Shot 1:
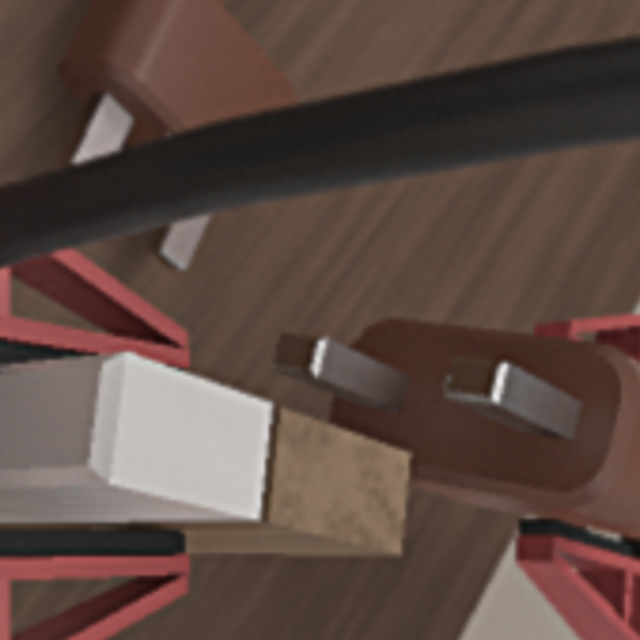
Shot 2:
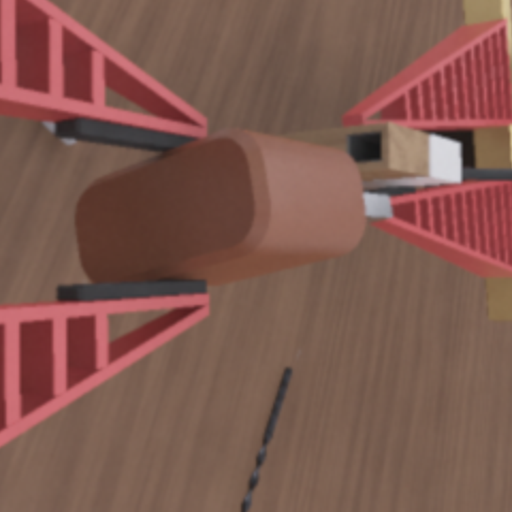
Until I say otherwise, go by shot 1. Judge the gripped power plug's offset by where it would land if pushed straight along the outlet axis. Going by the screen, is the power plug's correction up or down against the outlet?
The correction is down on the screen.
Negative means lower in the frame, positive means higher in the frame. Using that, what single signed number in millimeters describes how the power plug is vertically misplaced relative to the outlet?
+16.4 mm
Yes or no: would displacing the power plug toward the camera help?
No
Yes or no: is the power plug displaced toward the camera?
Yes
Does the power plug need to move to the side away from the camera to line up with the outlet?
Yes
